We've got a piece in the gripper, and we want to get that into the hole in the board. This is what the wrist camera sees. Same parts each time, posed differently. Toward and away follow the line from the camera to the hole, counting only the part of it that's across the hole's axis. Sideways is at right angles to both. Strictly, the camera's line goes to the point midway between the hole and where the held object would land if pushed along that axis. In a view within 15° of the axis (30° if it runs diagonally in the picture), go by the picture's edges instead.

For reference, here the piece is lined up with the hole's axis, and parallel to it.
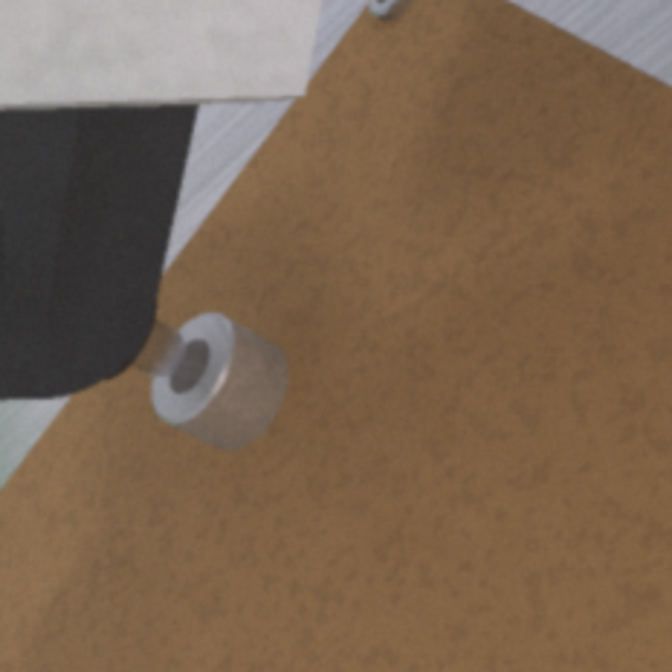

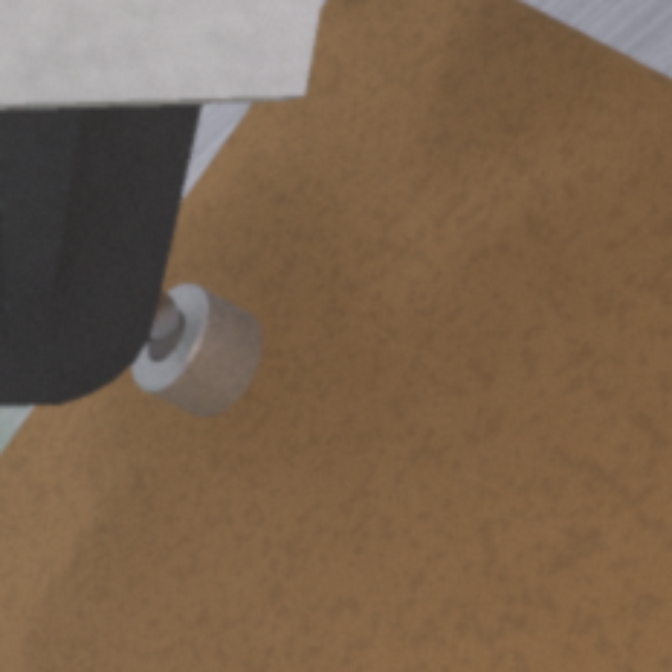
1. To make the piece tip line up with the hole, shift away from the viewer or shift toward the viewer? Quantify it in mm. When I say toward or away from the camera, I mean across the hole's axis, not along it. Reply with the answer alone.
0.9 mm away

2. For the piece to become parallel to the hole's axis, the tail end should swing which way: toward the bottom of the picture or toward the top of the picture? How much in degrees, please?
6° up
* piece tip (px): [166, 320]

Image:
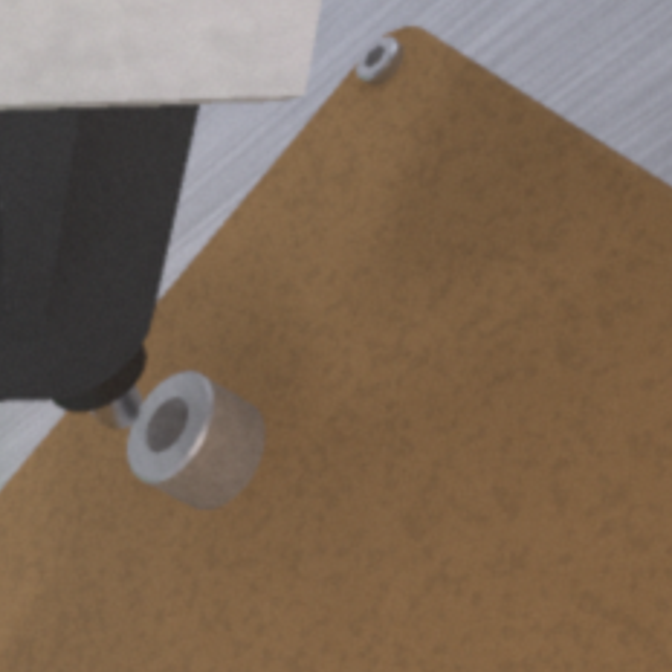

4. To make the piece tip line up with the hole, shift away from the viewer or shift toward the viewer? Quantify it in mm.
4.6 mm toward

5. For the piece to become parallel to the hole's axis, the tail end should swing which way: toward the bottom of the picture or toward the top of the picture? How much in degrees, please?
22° down
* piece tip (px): [122, 414]

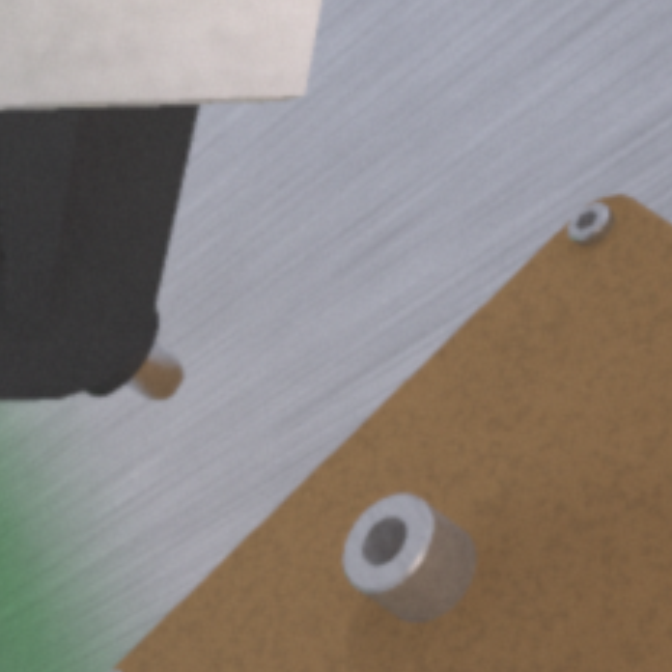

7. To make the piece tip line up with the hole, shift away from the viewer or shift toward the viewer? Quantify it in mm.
2.1 mm away

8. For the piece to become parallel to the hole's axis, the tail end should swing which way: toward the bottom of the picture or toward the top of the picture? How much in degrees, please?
1° up
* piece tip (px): [169, 382]

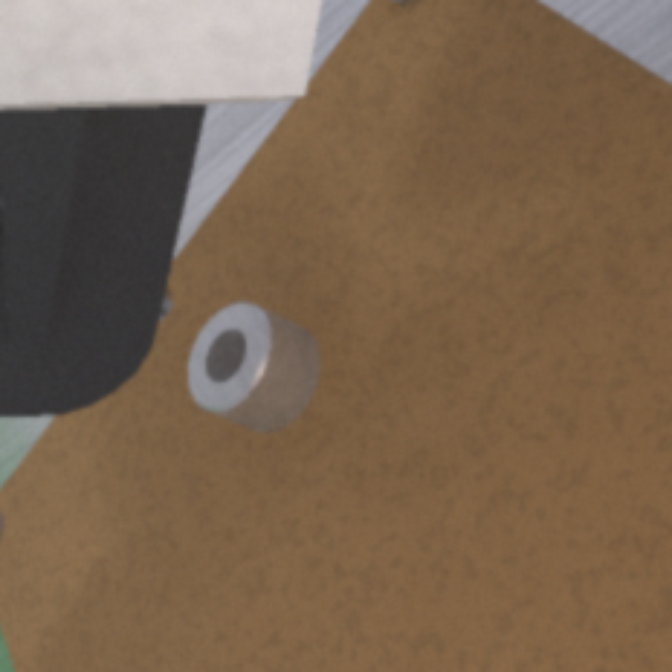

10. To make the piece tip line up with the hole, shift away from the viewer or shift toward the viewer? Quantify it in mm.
3.2 mm toward

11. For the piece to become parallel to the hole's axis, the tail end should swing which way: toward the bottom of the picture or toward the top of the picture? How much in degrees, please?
7° up
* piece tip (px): [158, 302]

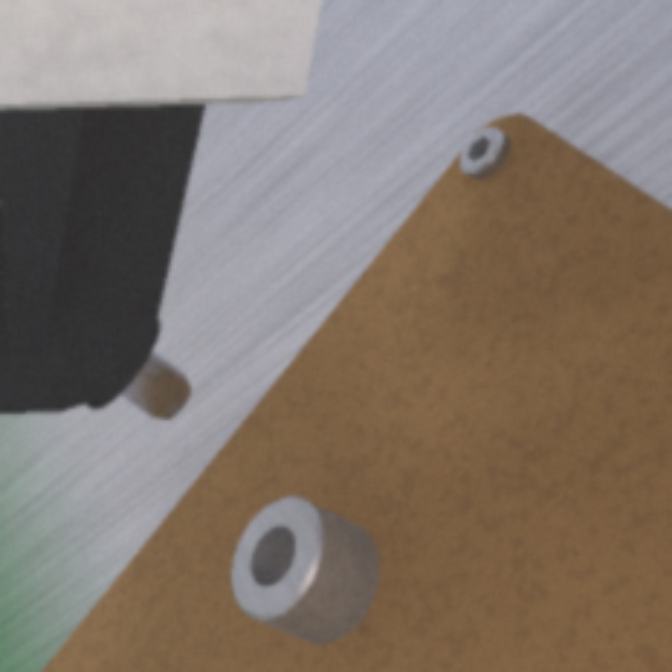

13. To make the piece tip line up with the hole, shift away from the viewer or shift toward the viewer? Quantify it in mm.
6.9 mm toward

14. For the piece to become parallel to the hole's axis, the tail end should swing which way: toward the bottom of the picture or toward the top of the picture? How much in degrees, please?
9° down
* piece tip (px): [177, 402]

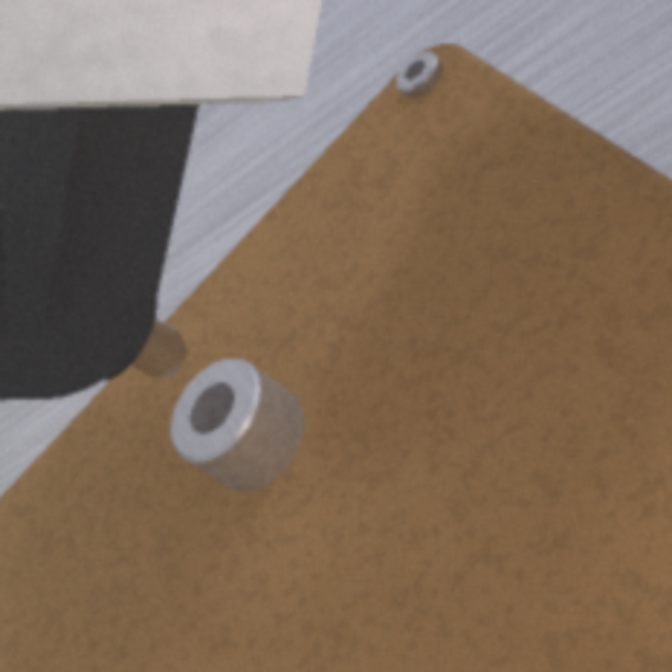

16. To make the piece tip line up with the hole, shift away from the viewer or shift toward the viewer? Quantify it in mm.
3.1 mm away

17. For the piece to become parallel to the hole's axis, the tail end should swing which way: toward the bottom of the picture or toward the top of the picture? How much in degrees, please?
6° up
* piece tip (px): [173, 357]
